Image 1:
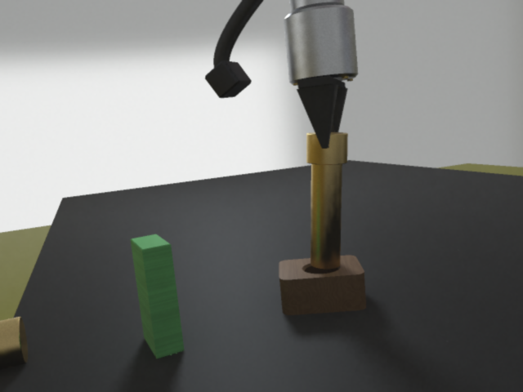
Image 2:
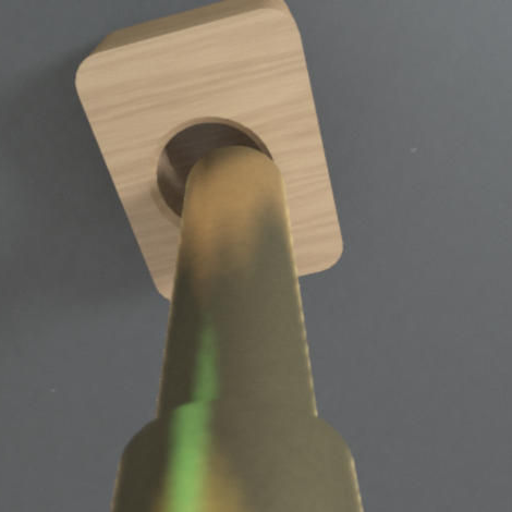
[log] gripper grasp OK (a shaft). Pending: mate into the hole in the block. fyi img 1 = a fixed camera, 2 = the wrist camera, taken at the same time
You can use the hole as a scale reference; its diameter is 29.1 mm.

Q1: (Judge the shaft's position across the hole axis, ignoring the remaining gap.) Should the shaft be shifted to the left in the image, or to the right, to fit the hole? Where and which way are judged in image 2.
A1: It should be shifted to the left.
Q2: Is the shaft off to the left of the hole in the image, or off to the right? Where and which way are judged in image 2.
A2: It's off to the right.
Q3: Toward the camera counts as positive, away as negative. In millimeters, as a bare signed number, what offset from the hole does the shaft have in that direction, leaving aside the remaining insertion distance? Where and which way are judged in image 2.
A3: -2.5
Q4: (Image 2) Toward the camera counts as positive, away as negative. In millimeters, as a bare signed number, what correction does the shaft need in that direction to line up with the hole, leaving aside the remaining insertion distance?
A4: 2.5
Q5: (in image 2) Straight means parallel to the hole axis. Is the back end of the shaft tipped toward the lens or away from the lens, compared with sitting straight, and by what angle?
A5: Away from the lens, 5°
